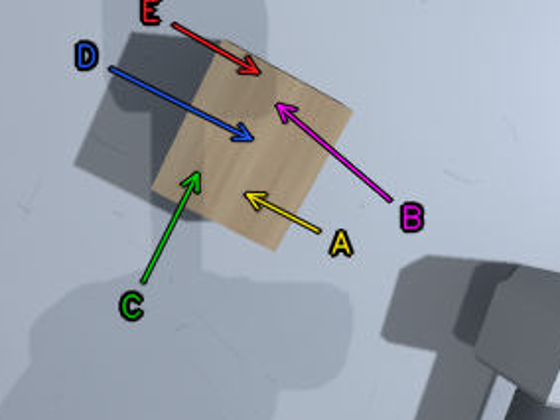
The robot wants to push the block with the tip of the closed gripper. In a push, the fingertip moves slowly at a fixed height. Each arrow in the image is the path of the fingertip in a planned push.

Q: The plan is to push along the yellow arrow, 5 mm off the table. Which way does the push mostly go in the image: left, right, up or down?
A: left

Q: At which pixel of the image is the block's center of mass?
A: [251, 142]

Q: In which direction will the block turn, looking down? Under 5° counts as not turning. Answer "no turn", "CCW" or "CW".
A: CW
